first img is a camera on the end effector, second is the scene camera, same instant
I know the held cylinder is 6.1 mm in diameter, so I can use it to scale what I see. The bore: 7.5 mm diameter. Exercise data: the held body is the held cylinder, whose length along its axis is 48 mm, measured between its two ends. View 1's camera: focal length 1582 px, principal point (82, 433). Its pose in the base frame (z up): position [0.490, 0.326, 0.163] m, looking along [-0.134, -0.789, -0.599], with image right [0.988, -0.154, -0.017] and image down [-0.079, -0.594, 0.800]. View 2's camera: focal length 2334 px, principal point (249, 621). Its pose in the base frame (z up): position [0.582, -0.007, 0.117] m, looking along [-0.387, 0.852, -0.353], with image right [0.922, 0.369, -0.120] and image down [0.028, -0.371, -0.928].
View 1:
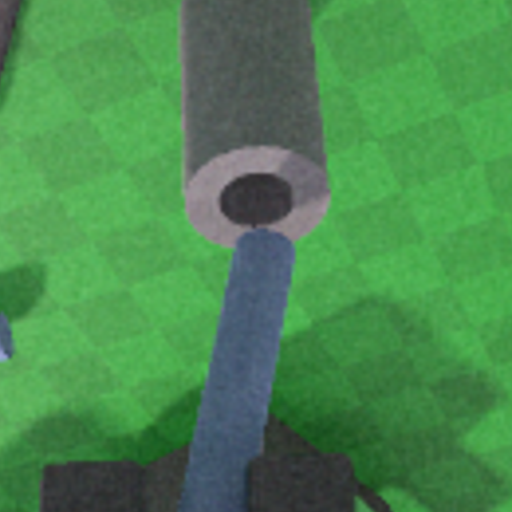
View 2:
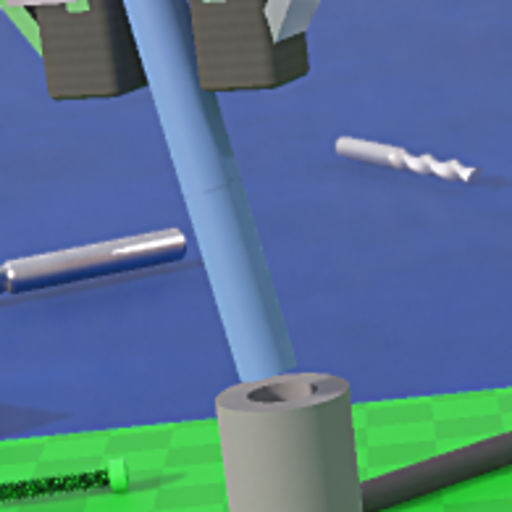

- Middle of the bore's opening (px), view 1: (256, 200)
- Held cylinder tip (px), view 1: (265, 250)
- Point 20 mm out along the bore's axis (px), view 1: (267, 357)
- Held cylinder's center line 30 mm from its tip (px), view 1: (216, 498)
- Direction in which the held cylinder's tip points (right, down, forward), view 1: [0.21, -0.79, 0.57]
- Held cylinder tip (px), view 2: (268, 372)
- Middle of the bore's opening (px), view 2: (282, 392)
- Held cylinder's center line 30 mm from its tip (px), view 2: (182, 90)
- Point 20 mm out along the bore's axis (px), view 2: (259, 205)
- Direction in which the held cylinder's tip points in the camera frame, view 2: [0.29, 0.92, 0.26]
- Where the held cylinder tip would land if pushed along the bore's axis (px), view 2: (272, 402)
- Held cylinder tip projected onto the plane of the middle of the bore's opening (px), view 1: (263, 226)
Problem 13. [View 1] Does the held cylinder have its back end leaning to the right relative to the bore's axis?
No
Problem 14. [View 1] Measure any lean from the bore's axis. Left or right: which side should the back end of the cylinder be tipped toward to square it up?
Right
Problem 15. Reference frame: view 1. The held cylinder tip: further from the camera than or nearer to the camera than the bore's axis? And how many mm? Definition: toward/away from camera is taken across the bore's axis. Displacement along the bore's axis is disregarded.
Further, 4 mm
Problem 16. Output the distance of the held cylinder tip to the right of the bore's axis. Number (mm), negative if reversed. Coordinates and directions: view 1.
0
